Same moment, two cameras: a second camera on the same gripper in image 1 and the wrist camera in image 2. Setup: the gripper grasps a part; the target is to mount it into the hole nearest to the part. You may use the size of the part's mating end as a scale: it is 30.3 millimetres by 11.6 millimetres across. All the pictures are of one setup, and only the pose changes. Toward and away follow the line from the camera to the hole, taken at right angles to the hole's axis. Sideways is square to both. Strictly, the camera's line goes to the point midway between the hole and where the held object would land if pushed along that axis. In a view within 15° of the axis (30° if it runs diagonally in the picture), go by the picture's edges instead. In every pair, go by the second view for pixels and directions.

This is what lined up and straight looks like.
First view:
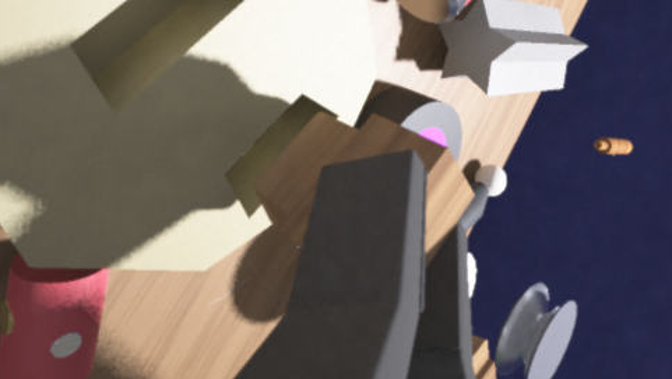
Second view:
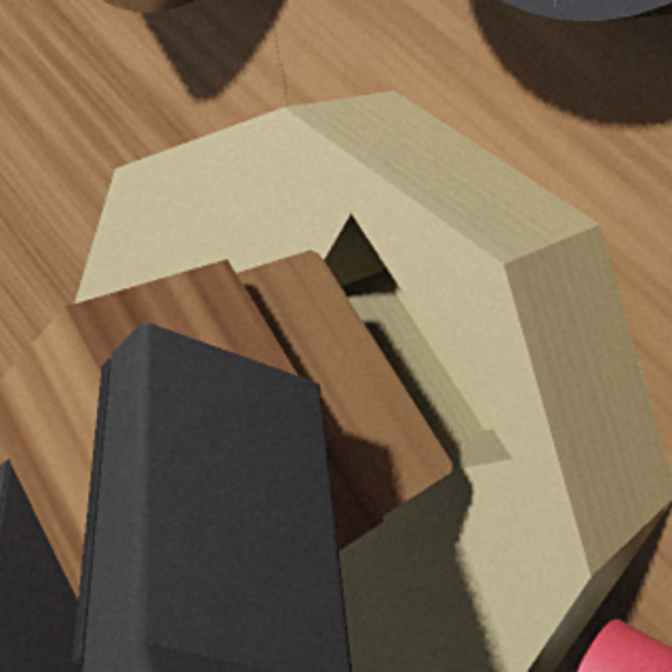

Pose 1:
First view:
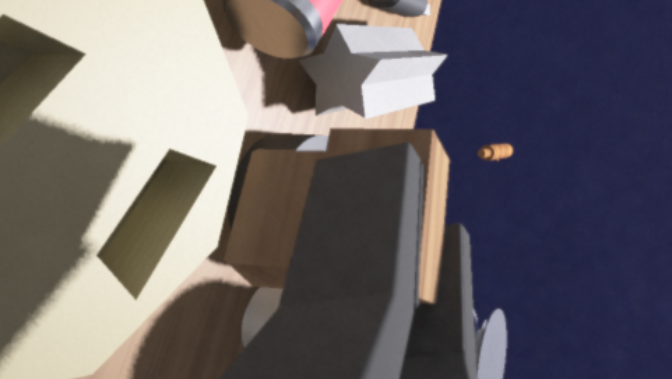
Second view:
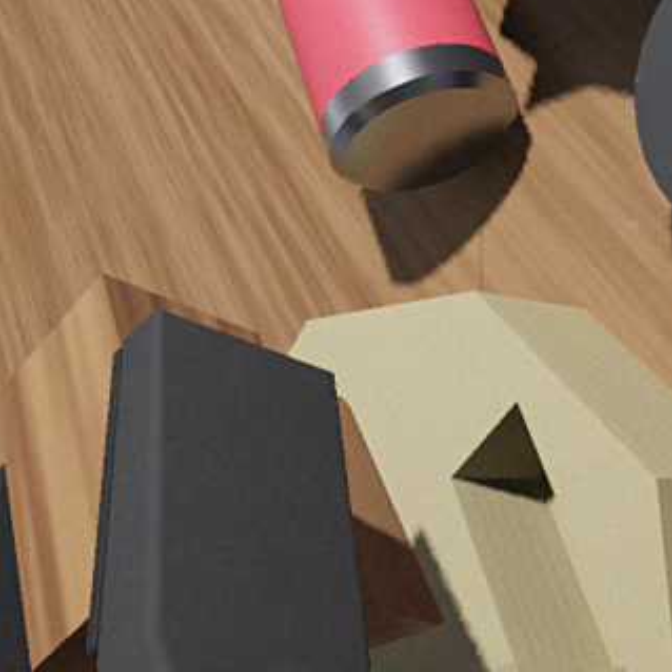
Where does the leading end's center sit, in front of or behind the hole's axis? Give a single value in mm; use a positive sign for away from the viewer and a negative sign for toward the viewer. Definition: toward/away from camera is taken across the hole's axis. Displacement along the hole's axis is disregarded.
1.9

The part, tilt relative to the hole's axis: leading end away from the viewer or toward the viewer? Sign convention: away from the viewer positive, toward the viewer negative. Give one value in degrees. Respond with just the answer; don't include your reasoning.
6

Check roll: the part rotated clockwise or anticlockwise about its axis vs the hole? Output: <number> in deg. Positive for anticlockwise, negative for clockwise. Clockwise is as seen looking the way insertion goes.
13

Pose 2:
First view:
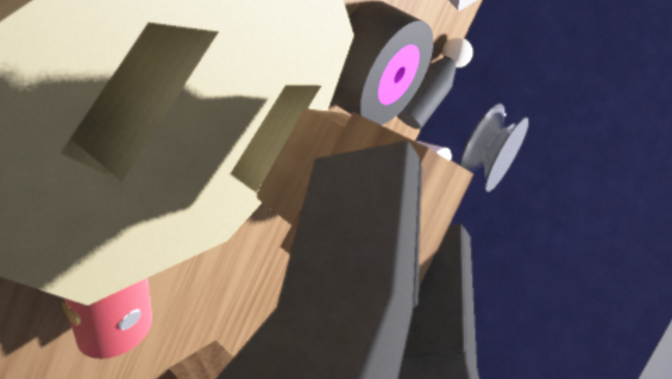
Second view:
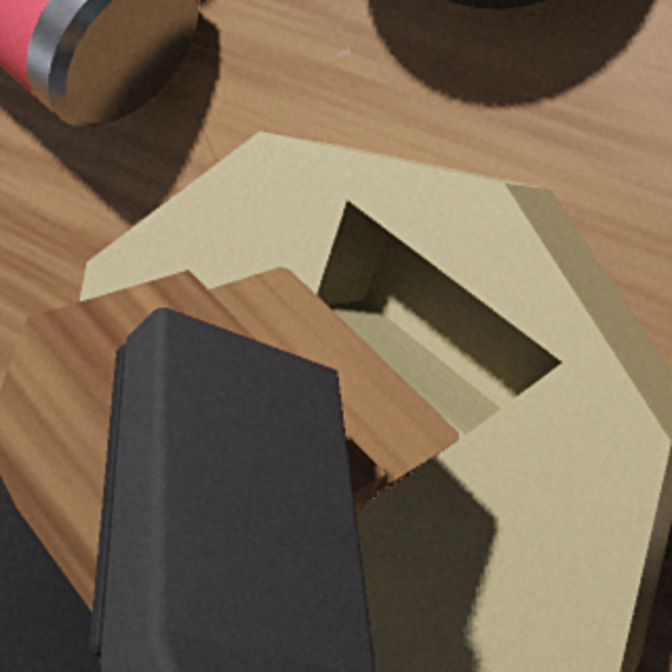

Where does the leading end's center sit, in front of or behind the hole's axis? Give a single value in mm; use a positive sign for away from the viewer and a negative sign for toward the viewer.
5.2

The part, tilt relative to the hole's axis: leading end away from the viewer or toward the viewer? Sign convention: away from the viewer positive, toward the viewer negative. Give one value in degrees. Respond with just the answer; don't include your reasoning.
-16

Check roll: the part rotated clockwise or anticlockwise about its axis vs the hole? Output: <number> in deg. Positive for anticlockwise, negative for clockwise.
-2

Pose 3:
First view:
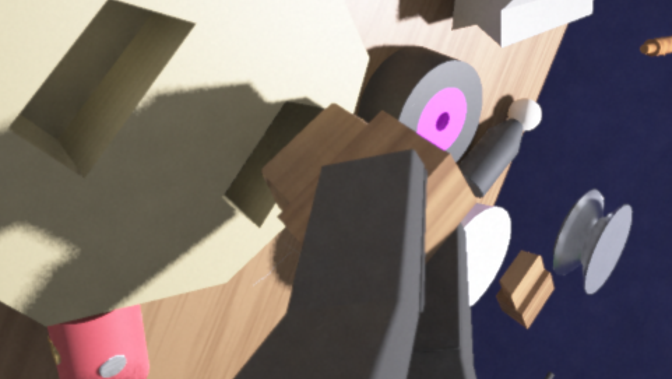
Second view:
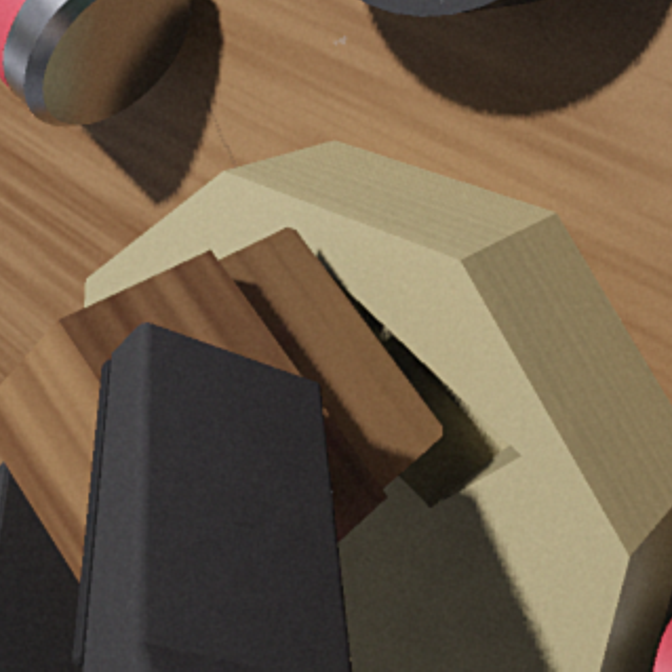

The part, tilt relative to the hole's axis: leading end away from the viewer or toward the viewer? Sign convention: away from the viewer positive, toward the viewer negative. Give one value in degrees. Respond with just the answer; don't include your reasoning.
0

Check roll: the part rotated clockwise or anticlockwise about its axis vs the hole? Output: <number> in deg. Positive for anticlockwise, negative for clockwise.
-15
